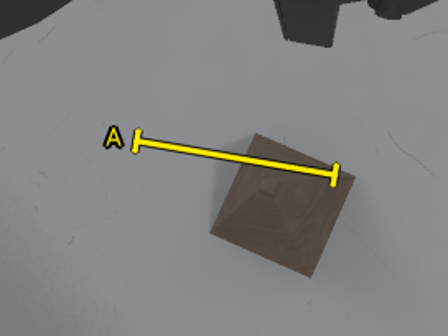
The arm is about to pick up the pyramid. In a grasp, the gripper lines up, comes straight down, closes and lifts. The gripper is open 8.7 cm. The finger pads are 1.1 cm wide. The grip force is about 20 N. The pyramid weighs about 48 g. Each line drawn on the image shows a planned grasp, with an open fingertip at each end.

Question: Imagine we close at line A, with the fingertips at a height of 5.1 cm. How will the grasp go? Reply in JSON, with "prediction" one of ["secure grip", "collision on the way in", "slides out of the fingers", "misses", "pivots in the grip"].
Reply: {"prediction": "secure grip"}
